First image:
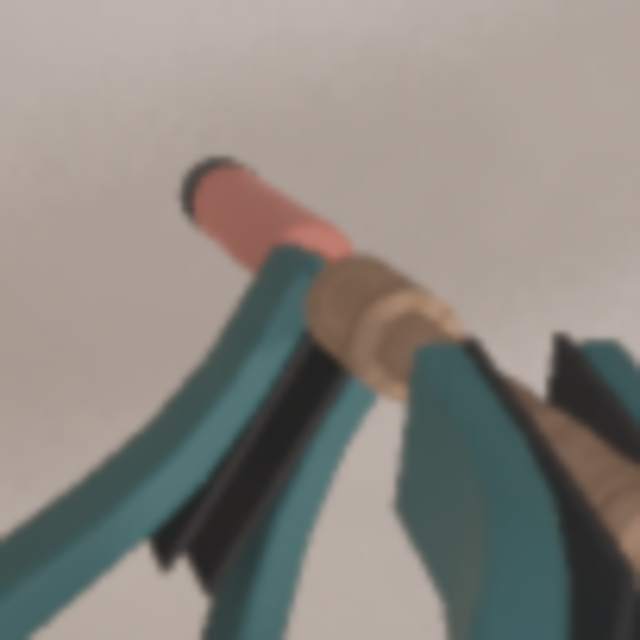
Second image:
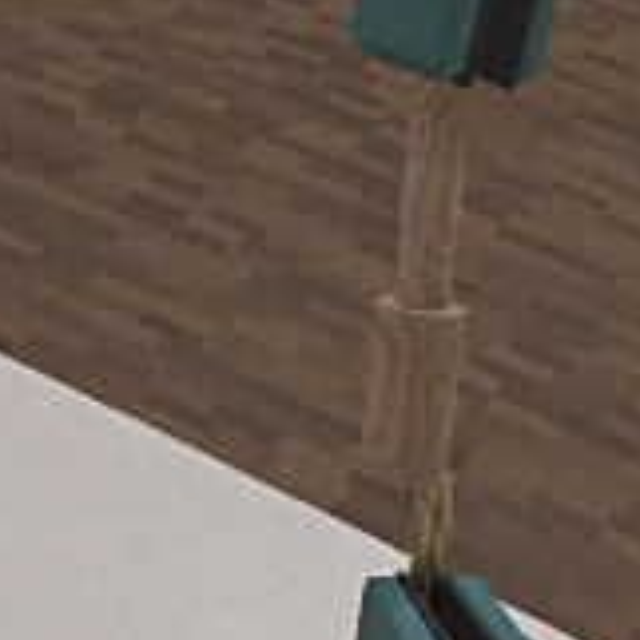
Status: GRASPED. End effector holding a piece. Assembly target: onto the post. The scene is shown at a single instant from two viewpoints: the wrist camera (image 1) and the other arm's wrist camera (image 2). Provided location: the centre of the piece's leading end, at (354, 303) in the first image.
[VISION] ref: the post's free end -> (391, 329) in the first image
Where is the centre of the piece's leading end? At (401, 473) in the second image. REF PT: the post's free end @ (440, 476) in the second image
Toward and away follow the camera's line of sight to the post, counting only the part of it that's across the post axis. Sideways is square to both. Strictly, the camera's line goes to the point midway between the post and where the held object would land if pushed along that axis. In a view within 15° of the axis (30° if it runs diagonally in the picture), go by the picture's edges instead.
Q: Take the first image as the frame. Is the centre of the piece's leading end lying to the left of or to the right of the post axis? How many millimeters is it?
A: 4.5 mm left
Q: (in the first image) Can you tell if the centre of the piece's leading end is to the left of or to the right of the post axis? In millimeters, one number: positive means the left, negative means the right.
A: 4.5
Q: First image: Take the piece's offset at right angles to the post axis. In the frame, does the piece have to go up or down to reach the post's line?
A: It has to go down in the frame.
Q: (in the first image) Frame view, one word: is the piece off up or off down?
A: up
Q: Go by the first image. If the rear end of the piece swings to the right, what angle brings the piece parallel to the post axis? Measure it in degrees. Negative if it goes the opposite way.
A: 0
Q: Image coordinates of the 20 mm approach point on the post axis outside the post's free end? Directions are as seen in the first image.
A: (443, 369)
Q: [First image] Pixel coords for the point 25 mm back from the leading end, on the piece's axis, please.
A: (417, 353)
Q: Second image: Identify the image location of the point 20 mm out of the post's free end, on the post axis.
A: (459, 327)
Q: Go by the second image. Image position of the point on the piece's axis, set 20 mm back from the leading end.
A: (419, 323)
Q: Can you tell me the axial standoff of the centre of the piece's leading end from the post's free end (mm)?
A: 0.1
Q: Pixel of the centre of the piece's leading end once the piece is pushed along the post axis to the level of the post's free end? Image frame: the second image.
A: (401, 474)
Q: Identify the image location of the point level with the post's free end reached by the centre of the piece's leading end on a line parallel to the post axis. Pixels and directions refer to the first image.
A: (354, 303)
